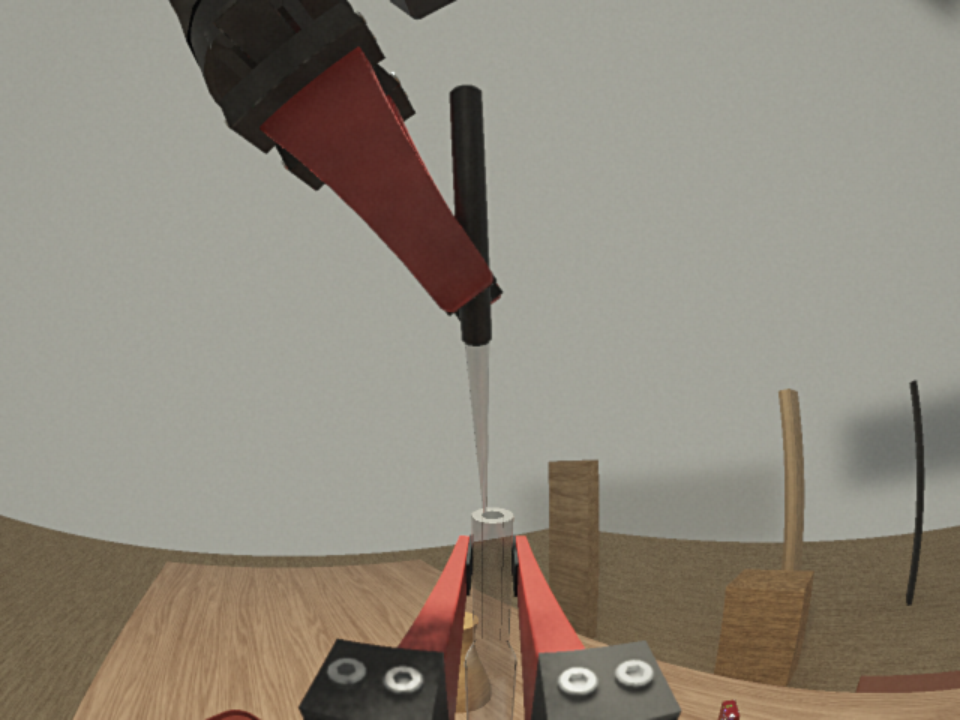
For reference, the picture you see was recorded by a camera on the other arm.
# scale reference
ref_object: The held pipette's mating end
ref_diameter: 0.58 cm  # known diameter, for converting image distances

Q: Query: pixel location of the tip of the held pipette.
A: [485, 512]
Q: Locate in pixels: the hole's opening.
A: [492, 515]
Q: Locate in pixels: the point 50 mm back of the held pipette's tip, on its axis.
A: [477, 351]
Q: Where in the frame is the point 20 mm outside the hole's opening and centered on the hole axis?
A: [492, 455]
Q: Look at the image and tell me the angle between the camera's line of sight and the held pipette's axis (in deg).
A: 47.3°
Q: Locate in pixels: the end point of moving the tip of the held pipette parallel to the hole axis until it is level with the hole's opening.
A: [485, 524]
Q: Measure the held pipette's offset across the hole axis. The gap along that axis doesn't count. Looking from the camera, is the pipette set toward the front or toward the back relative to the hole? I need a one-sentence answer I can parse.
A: It is set toward the front.
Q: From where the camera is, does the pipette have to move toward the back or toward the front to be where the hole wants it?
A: back
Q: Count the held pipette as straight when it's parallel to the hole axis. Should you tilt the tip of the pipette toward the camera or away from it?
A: toward
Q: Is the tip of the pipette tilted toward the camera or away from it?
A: away
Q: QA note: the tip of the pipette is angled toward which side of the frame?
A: Right
